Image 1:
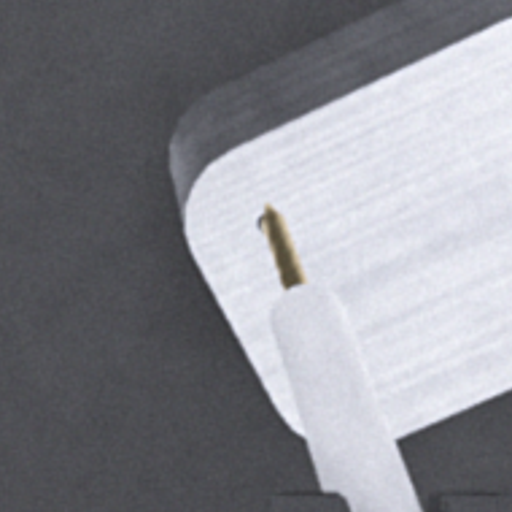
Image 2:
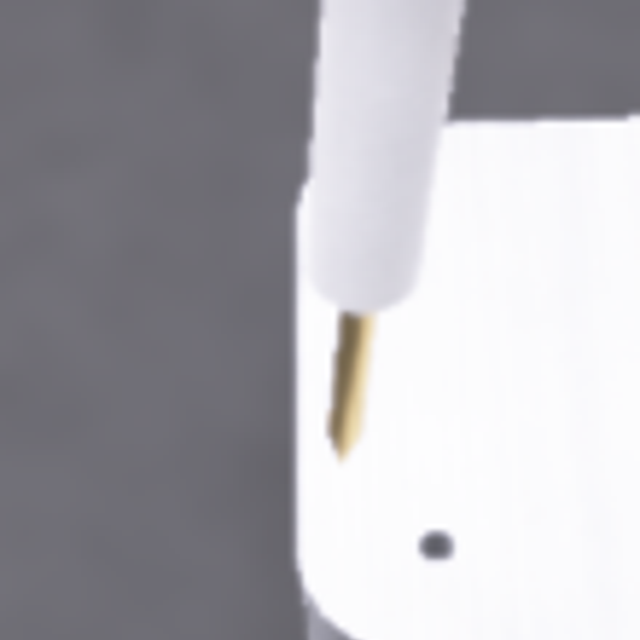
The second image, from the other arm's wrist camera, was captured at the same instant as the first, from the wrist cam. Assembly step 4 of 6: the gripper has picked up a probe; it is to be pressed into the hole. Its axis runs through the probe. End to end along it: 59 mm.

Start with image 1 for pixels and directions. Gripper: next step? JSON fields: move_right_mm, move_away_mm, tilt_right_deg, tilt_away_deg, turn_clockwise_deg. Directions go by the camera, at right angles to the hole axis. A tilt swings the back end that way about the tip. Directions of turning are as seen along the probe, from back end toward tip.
{"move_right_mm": -0.3, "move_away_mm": 6.2, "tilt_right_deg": 0, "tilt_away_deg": -5, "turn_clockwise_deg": 0}
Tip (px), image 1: [266, 203]
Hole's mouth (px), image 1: [270, 223]
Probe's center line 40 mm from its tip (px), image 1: [365, 483]
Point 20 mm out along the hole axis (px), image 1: [304, 325]
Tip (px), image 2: [341, 466]
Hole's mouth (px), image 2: [436, 546]
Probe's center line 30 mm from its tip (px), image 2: [380, 114]
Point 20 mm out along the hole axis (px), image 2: [441, 352]
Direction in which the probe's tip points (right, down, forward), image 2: [-0.05, 0.52, 0.85]
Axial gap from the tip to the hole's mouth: 8 mm
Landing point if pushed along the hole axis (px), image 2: [344, 532]
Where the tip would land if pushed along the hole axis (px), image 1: [255, 169]
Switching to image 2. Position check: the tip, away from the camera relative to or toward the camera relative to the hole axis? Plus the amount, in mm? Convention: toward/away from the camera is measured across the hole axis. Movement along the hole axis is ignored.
Away, 1 mm
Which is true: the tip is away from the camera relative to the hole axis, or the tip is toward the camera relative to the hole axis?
Away
